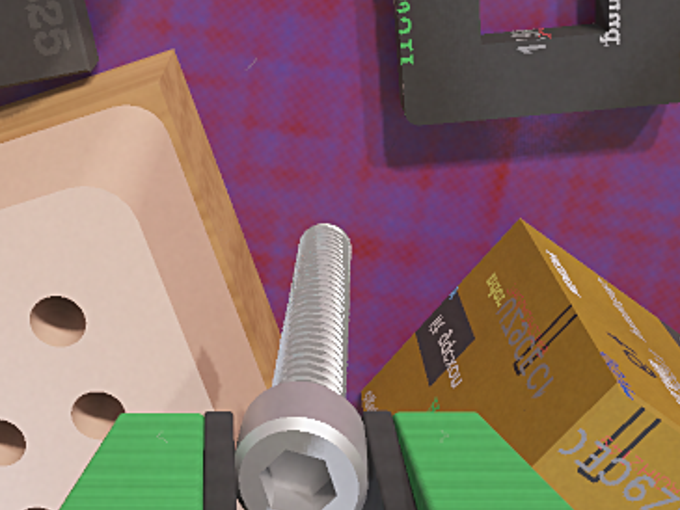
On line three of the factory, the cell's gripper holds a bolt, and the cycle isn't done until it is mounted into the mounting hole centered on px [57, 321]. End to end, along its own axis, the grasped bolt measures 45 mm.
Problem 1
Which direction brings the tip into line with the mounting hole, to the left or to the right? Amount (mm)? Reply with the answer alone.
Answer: 30 mm left
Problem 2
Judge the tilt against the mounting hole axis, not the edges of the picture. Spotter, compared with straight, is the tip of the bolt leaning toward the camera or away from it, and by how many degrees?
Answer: Away from the camera, 4°
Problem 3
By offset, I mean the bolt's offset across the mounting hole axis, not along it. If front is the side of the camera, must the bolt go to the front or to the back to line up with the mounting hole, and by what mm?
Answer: To the back, 23 mm.
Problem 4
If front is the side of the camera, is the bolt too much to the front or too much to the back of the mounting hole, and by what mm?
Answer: Too much to the front, 23 mm.
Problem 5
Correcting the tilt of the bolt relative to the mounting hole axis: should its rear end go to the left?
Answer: no
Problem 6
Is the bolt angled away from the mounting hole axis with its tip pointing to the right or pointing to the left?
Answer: right
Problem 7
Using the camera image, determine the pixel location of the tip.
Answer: (325, 247)
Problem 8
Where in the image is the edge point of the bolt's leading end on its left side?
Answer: (300, 241)
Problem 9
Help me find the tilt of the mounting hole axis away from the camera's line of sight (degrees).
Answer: 33
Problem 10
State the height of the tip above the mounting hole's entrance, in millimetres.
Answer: 11
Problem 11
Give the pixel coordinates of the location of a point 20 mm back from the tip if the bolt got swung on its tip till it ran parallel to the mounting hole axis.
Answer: (335, 342)
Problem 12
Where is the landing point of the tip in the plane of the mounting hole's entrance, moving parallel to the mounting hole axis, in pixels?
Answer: (321, 209)
